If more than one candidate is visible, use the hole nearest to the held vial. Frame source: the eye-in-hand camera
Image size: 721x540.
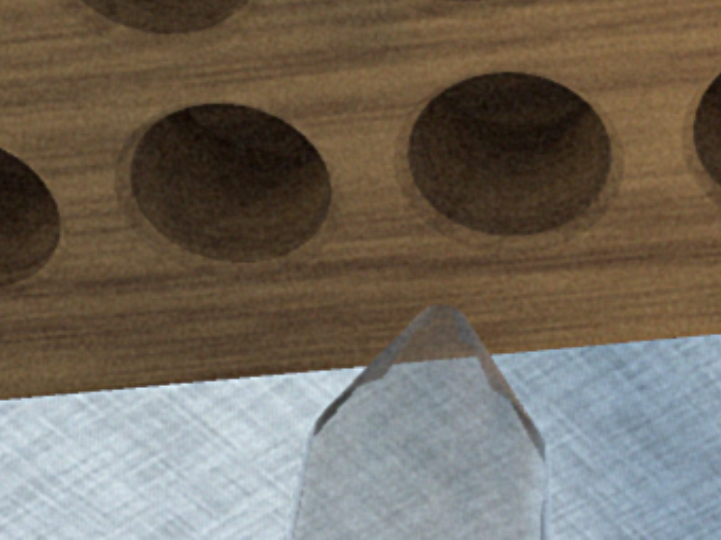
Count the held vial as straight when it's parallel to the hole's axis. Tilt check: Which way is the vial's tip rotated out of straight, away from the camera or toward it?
The tip is rotated 4° away from the camera.
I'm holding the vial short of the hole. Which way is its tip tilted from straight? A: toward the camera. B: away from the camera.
B
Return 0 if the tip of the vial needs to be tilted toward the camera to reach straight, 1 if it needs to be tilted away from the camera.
0
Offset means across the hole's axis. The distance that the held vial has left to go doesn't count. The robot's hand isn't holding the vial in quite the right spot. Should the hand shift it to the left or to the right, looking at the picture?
It should shift it to the right.
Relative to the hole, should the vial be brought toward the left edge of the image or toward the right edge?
It should be brought toward the right edge.
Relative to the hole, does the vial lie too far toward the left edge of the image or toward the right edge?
It lies too far toward the left edge.
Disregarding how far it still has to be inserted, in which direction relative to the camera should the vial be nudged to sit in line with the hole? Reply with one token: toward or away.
away
